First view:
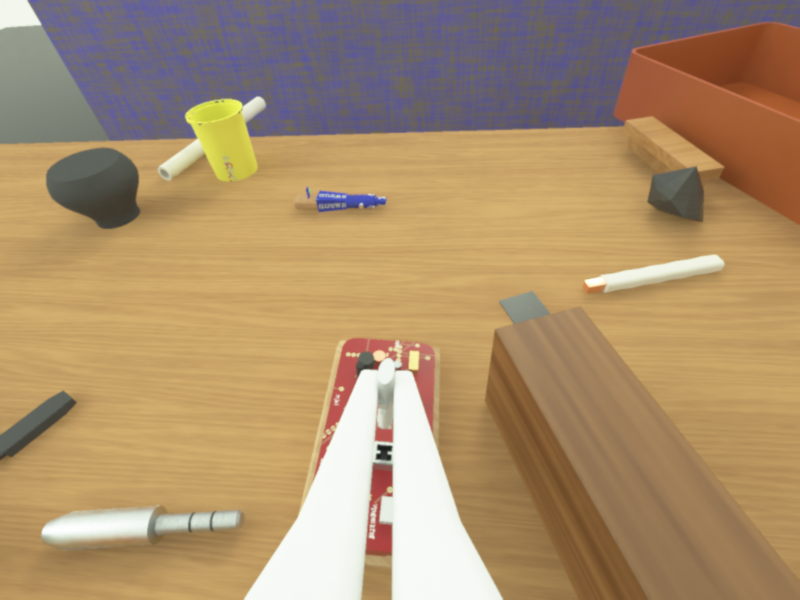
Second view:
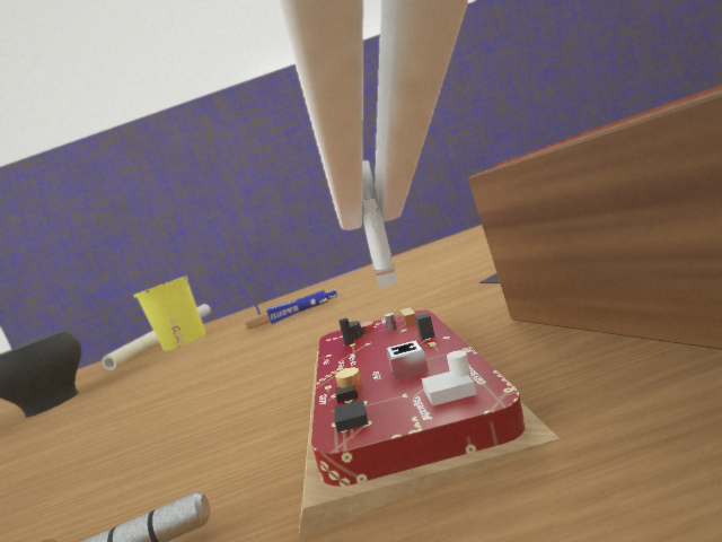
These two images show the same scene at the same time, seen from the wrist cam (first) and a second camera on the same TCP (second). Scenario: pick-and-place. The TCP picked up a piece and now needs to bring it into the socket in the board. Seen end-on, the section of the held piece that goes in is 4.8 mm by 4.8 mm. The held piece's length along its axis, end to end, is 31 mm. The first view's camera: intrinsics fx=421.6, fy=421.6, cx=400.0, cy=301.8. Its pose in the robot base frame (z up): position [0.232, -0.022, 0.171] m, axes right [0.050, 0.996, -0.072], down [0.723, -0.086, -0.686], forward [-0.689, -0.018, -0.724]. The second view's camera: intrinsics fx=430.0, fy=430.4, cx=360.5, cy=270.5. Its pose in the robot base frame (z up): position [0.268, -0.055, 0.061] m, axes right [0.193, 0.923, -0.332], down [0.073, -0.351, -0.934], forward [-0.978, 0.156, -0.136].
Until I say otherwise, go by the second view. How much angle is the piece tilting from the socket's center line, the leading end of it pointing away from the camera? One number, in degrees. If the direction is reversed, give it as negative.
0

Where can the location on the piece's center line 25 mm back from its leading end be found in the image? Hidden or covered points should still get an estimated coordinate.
(365, 186)

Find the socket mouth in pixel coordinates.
(403, 348)

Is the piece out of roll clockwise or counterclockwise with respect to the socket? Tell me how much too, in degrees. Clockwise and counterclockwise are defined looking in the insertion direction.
clockwise, 4 deg

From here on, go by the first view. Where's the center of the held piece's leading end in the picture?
(385, 421)

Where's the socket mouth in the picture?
(384, 452)

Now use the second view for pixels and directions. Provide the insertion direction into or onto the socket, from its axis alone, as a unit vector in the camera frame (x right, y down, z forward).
[0.23, 0.96, 0.13]

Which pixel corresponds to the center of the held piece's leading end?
(387, 283)

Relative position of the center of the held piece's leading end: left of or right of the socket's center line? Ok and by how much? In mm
0 mm

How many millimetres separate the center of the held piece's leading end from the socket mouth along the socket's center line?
16 mm

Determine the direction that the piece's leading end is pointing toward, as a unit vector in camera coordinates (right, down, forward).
[0.23, 0.96, 0.13]

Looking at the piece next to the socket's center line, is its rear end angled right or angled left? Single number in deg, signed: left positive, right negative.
0

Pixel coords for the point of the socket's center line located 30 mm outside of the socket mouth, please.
(376, 232)

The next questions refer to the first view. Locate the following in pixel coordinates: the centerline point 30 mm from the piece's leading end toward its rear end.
(386, 372)

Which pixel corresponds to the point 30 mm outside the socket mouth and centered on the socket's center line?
(384, 411)

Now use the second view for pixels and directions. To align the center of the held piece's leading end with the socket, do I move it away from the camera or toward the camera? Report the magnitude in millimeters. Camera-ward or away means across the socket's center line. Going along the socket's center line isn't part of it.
toward, 4 mm

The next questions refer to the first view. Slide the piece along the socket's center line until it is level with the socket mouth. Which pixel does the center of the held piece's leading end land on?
(385, 443)

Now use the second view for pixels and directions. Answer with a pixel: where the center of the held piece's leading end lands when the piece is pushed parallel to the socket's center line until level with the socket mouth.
(401, 344)
